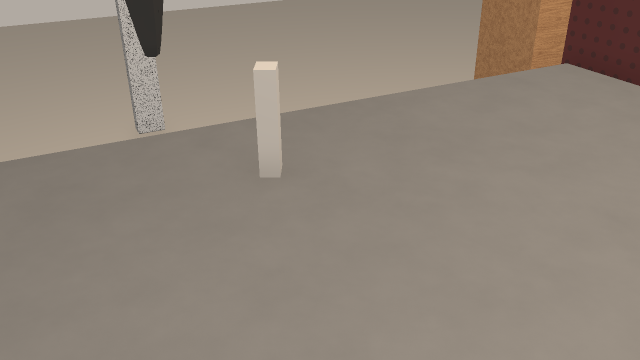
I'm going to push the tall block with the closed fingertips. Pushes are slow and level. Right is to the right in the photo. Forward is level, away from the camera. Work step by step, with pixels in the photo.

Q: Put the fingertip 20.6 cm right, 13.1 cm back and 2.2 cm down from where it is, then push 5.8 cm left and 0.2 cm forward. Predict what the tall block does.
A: Center of mass: [268, 120]
Path: [324, 108] to [267, 108]
The push is 7.4 cm up, and the edge of the base is 1.2 cm past the center of mass.
Tipping takes table friction over about 0.2, and most tables have more.
Answer: It starts to tip over.
